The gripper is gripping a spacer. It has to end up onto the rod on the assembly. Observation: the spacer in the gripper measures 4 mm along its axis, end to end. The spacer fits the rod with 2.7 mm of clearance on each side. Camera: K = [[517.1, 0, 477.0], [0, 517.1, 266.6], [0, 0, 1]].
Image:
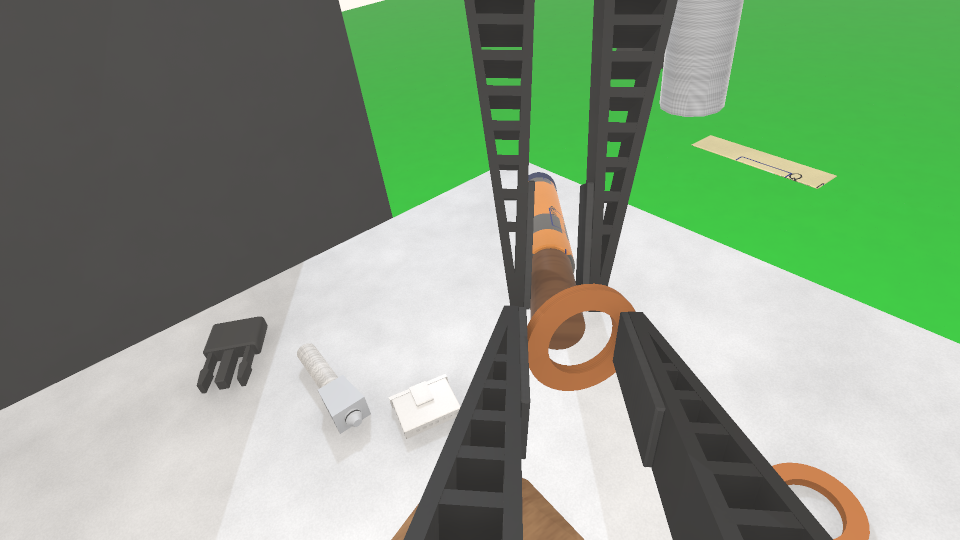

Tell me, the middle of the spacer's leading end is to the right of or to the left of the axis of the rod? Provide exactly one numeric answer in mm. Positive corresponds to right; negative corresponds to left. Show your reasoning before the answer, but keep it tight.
Leading end at (578,335), rod at (558,327)
Gap along the axis ≈ 5.3 mm
Pushed straight on, it lands at (576,325)
Its miss has a component of 18.2 px right
Scale that way ≈ 3.29 px/mm
Offset = 18.2 / 3.29 = 5.5 mm
Answer: 5.5
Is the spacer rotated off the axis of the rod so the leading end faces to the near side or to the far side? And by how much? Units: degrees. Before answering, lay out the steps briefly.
Leading end at (578,335)
10 mm back along its center line: (592,354)
If it were straight, that would be at (582,354)
The difference has a component of 2.7 px to the far side
At about 2.96 px/mm, that's 2.7 / 2.96 = 0.9 mm
Its tail end leans asin(0.9 / 10) = 5° that way, so its leading end points to the near side
Answer: 5° to the near side
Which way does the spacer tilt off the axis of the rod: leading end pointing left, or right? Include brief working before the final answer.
Leading end at (578,335)
10 mm back along its center line: (592,354)
If it were straight, that would be at (582,354)
The difference has a component of 10.4 px right
At about 3.62 px/mm, that's 10.4 / 3.62 = 2.9 mm
Its tail end leans asin(2.9 / 10) = 17° that way, so its leading end points left
Answer: Left
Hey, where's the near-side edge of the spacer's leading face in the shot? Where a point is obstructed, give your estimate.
(572,286)
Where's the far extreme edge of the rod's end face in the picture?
(562,349)
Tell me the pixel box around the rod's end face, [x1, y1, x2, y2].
[531, 304, 585, 349]
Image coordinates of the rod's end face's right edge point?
(585,323)
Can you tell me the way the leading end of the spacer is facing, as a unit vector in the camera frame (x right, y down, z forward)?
[-0.24, -0.44, 0.87]
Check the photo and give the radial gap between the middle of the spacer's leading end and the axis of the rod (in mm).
5.5
